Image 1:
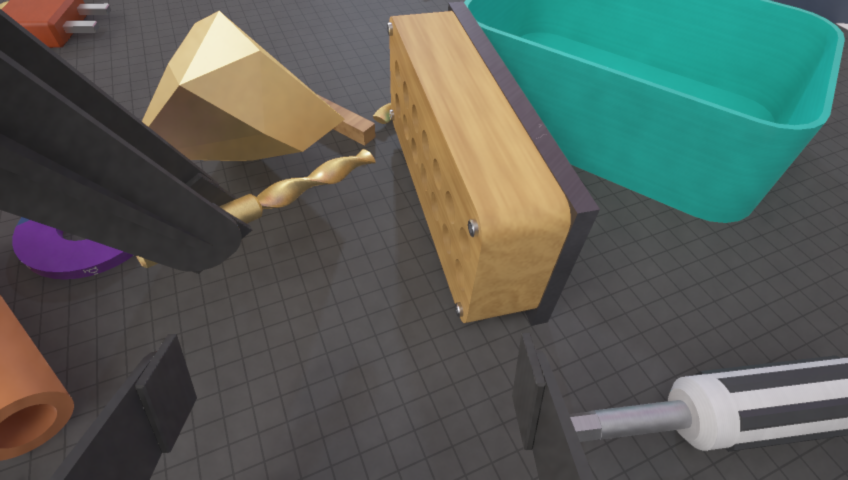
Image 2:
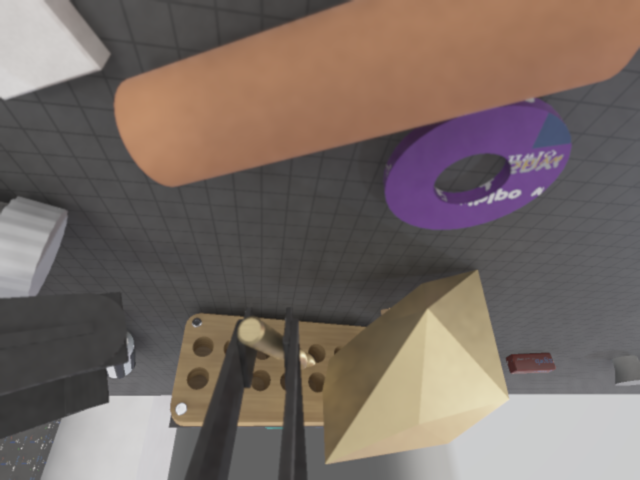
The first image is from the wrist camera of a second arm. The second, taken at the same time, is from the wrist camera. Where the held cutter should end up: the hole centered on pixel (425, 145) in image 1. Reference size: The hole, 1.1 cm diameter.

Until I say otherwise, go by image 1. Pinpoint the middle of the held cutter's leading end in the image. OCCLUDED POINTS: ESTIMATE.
(368, 156)
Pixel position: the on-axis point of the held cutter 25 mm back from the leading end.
(311, 181)
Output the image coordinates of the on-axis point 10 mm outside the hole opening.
(398, 148)
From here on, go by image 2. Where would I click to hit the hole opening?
(289, 381)
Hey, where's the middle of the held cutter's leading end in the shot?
(307, 363)
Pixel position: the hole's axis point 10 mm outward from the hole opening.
(294, 377)
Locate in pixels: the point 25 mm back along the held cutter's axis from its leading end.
(295, 356)
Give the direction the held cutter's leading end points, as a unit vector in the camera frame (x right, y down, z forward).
[0.17, 0.44, 0.88]
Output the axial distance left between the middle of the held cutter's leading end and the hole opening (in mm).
20.5
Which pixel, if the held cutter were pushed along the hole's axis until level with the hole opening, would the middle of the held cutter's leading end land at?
(297, 371)
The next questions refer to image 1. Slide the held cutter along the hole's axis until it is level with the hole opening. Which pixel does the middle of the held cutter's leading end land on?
(422, 149)
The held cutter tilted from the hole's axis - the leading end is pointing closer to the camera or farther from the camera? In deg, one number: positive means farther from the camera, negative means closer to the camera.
25
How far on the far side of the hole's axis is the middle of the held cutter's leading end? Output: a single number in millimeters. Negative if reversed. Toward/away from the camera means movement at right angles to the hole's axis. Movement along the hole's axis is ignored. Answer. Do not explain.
6.7
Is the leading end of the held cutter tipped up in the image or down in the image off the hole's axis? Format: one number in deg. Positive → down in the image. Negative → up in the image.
-13
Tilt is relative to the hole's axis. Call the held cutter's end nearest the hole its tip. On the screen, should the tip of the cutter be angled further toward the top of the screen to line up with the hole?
No
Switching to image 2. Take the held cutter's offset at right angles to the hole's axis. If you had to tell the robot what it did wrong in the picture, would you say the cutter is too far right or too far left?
I'd say it's too far right.
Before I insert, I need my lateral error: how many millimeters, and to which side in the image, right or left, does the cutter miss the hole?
4.2 mm, right
